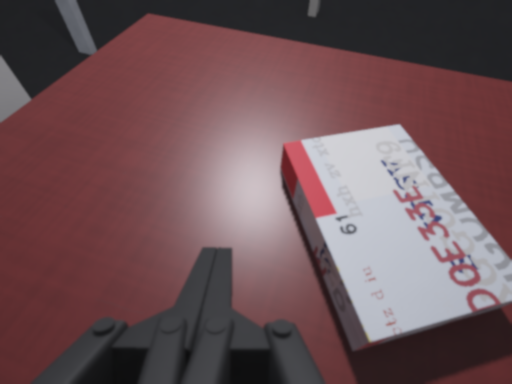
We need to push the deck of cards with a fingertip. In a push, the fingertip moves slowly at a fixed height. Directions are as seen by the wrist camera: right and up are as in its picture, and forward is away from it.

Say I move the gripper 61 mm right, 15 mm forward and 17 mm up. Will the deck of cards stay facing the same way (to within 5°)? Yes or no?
Yes

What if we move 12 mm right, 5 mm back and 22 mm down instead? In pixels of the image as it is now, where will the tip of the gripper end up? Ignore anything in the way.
(248, 336)

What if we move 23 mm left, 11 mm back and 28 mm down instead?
(147, 360)

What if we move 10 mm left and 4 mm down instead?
(191, 282)

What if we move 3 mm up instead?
(217, 263)
